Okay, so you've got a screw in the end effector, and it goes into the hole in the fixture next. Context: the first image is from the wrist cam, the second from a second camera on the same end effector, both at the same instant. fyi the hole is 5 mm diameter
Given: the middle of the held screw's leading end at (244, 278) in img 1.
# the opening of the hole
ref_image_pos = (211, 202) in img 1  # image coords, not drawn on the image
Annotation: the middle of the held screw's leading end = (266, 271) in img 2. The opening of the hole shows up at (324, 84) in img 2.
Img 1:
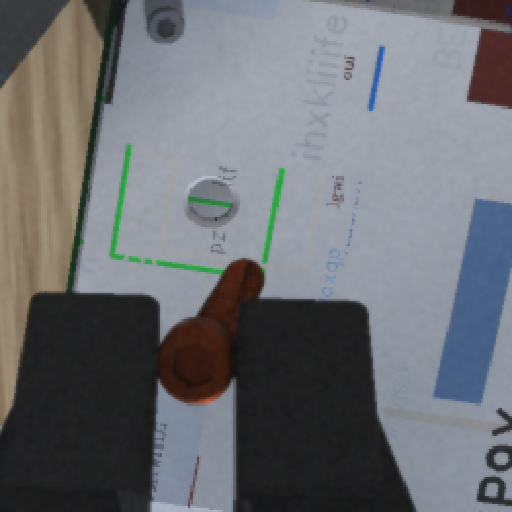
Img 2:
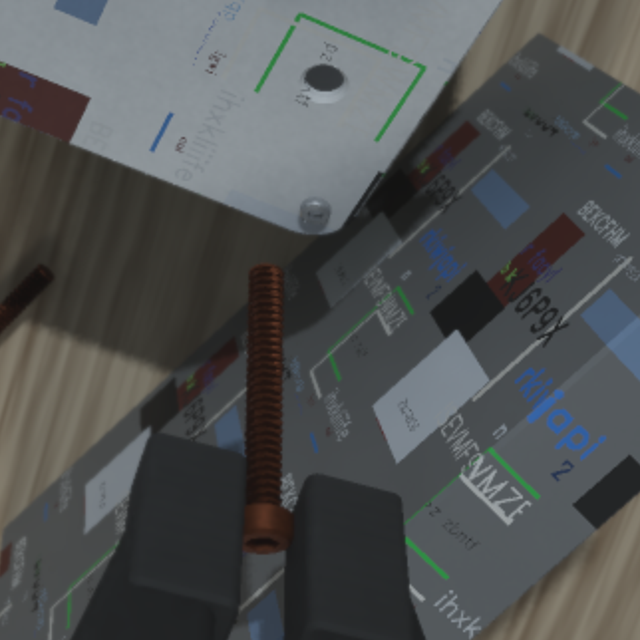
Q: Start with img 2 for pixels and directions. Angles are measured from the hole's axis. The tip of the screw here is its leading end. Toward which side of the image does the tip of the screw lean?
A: Left
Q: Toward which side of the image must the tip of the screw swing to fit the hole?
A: Right
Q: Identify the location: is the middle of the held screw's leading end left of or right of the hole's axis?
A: Left
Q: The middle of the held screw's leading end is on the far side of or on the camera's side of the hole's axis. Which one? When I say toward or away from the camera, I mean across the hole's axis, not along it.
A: Far side
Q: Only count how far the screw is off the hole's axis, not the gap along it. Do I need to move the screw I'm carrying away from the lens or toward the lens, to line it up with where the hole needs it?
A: I need to move it toward the lens.
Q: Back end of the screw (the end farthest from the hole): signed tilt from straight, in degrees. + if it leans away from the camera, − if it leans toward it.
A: 13°
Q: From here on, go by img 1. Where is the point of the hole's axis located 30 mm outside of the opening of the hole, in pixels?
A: (209, 324)
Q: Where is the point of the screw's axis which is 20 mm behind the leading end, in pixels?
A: (214, 330)
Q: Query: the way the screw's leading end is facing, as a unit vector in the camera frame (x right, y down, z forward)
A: [0.13, -0.04, 0.99]
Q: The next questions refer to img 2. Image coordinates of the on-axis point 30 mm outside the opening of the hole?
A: (306, 250)
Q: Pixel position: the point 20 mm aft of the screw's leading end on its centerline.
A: (263, 437)
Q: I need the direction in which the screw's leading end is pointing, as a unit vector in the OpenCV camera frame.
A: [0.00, -0.82, 0.57]
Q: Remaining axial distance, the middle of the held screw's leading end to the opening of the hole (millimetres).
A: 30.0 mm
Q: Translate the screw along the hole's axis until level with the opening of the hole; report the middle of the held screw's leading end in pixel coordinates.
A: (288, 105)
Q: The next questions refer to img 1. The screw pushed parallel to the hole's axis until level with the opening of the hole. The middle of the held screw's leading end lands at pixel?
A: (241, 161)
